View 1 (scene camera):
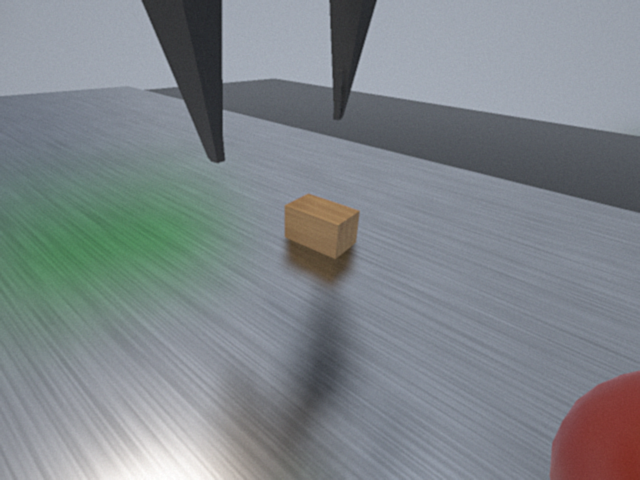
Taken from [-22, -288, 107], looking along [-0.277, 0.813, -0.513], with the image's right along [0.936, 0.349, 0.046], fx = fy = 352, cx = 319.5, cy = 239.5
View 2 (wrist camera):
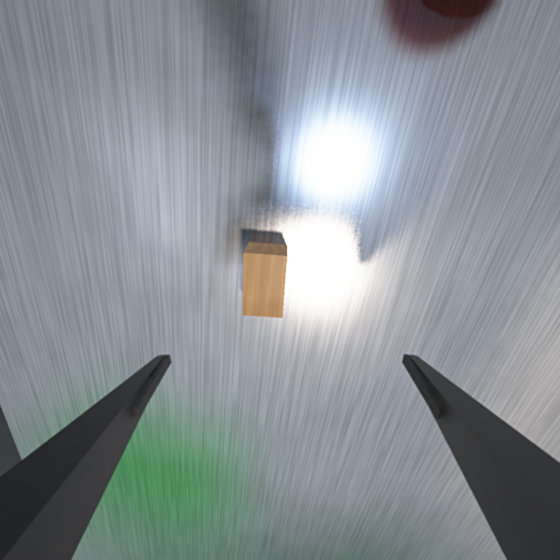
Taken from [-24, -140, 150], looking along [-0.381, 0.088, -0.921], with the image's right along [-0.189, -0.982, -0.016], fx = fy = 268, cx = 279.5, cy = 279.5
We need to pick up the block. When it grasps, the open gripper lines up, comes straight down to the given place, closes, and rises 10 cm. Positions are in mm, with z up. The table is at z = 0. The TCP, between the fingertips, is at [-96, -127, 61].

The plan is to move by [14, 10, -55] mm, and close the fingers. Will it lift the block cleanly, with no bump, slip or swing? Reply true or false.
true

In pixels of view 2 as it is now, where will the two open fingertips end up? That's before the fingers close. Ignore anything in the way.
[182, 279] and [345, 278]

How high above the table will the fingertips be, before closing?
6 mm

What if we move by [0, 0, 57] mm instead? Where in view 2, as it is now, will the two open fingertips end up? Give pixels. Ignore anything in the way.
[71, 526] and [509, 531]

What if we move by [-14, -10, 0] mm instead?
[204, 381] and [426, 381]

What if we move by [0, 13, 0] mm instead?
[141, 362] and [369, 362]

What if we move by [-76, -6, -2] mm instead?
[232, 468] and [414, 470]
